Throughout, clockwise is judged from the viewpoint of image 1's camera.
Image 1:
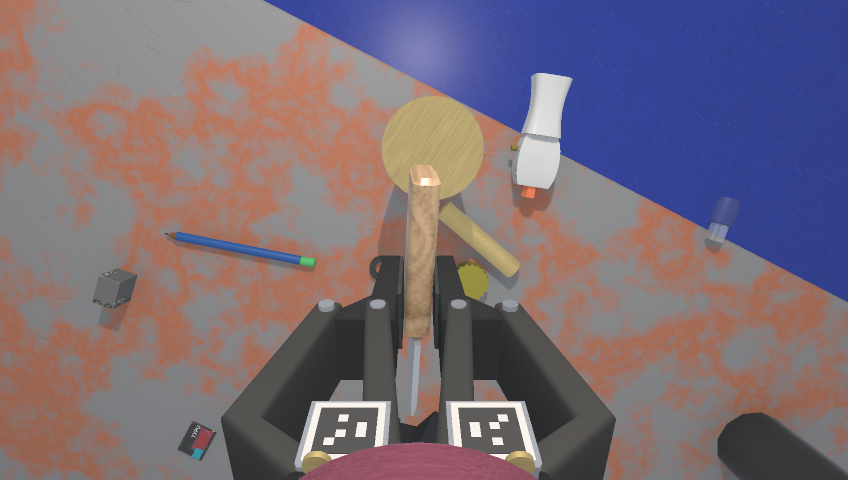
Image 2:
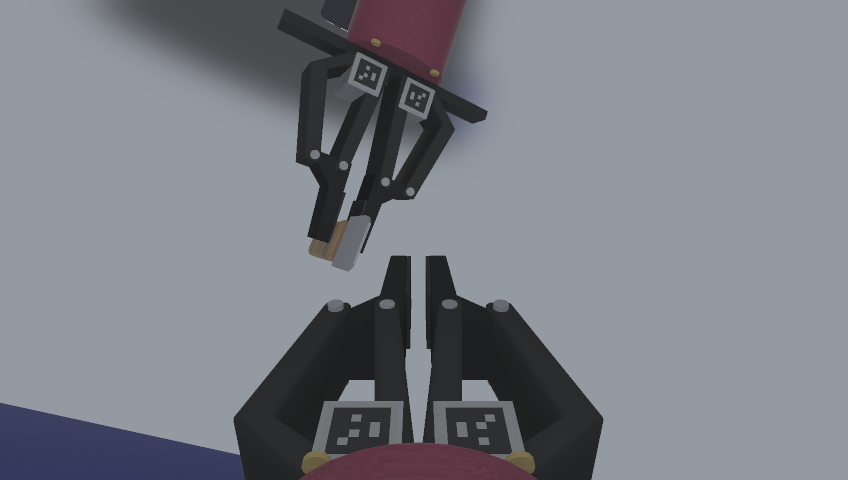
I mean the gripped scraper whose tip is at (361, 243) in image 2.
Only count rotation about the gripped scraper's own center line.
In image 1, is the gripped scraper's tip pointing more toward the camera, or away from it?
Away
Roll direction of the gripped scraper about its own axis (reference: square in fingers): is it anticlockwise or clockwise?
Anticlockwise
